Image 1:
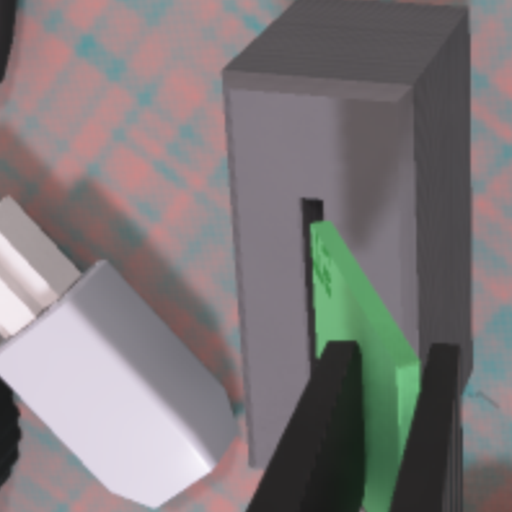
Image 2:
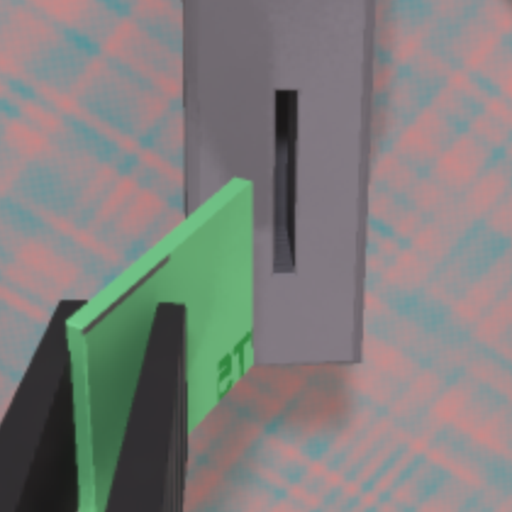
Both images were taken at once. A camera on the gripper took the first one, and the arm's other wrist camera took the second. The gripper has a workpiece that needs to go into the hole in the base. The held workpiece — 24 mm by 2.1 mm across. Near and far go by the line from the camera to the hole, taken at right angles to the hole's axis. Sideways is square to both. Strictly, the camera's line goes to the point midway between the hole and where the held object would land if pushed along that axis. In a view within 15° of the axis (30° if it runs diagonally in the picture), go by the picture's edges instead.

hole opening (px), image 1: [315, 295]
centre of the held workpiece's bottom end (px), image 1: [324, 323]
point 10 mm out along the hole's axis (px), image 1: [286, 339]
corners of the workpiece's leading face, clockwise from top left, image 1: [310, 222], [329, 219], [339, 419], [320, 423]
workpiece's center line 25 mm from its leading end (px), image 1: [390, 443]
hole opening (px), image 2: [285, 185]
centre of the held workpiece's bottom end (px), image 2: [245, 272]
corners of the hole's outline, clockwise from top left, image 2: [276, 91], [298, 91], [294, 274], [273, 274]
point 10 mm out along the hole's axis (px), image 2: [292, 224]
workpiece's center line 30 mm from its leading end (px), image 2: [93, 420]
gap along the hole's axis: 13.0 mm
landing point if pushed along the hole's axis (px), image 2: [239, 218]
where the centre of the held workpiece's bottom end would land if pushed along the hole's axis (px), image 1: [360, 266]

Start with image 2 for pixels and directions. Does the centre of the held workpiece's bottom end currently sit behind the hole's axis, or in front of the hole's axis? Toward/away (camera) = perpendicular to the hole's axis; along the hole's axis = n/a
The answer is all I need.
behind

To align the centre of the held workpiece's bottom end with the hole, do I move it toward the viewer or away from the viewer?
toward

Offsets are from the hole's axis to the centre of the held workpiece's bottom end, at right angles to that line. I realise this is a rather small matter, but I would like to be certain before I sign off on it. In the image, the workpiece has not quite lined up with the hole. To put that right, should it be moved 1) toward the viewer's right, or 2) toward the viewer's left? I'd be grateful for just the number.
1

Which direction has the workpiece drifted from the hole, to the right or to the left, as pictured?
It has drifted to the left.

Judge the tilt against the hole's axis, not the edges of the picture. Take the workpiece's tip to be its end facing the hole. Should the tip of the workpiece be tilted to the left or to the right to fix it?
The tip should be tilted to the left.

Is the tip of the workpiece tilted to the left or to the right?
The tip is tilted to the right.
